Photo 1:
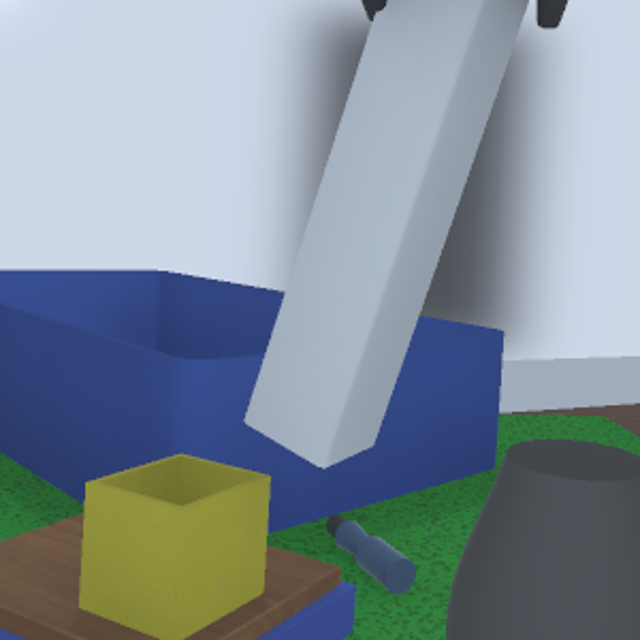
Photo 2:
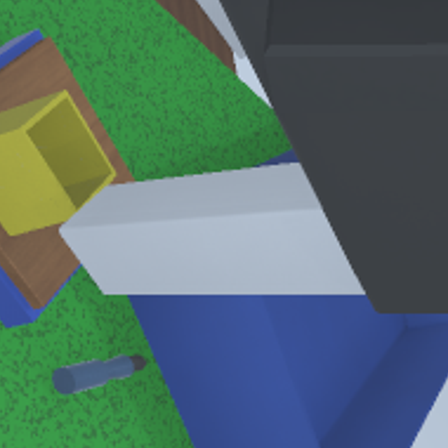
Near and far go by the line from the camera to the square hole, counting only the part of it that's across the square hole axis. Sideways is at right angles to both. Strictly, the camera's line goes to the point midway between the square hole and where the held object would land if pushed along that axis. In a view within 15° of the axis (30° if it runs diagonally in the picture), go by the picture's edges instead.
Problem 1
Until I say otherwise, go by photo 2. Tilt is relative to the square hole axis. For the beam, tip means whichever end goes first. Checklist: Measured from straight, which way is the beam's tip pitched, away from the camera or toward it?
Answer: The tip is pitched 16° away from the camera.
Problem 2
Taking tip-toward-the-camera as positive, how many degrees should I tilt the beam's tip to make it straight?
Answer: 16 degrees
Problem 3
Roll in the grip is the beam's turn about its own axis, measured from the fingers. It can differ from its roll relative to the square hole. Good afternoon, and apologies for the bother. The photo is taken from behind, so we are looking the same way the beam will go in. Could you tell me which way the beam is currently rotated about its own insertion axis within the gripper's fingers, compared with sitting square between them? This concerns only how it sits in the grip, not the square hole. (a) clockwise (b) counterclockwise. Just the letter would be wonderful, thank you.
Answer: a
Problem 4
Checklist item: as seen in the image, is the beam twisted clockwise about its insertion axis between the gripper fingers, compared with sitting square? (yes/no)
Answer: Yes
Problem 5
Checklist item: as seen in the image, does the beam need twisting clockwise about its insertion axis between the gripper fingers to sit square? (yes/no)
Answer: No
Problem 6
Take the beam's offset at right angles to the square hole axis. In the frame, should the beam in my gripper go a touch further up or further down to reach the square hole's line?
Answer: up
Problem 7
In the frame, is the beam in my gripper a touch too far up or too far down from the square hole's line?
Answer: down
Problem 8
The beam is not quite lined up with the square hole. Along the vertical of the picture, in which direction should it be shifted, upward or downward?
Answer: Upward
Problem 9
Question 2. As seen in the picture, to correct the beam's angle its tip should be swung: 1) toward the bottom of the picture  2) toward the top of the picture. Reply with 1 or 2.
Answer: 1
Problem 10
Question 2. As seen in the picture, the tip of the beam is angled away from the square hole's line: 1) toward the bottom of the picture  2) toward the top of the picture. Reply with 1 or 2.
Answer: 2
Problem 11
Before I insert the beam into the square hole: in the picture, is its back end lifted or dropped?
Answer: Dropped
